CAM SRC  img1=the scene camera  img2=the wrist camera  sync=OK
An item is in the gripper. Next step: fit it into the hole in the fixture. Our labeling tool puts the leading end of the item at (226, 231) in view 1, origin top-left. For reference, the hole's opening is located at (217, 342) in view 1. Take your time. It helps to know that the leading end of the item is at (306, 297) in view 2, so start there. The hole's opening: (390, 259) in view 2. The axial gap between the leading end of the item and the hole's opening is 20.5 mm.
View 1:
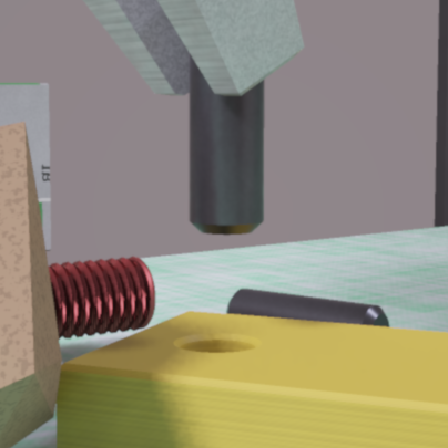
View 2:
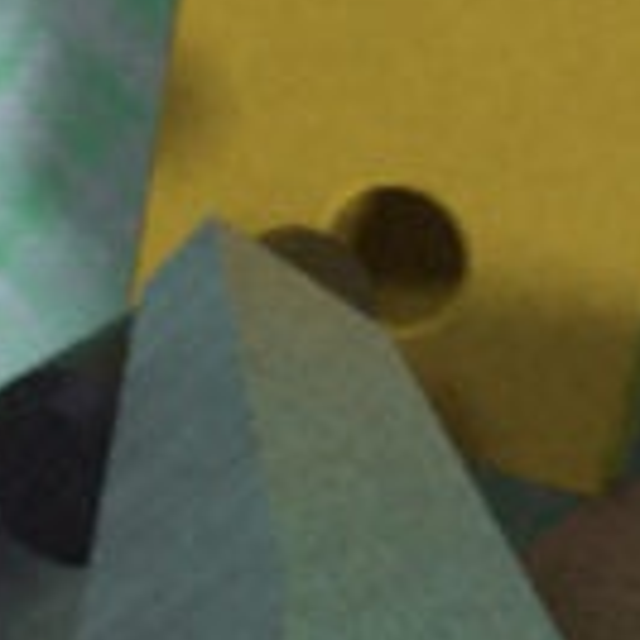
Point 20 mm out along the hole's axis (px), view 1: (217, 234)
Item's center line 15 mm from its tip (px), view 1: (226, 149)
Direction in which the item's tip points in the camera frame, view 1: [0.00, 0.99, 0.11]
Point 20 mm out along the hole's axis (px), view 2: (321, 312)
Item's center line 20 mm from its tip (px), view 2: (216, 362)
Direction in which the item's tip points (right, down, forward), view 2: [0.43, -0.14, 0.89]
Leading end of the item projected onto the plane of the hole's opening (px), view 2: (378, 244)
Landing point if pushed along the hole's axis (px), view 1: (226, 341)
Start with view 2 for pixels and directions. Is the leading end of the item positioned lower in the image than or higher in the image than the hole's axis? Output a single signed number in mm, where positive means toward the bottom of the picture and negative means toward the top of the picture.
-1.3
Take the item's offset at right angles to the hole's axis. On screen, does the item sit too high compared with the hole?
Yes
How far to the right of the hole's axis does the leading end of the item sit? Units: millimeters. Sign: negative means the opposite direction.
-1.3
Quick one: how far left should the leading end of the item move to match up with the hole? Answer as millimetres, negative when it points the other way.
-1.3
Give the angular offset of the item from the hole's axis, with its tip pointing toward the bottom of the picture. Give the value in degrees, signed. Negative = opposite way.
0
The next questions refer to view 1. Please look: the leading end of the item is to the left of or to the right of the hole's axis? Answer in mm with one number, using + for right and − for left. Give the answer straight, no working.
+1.6
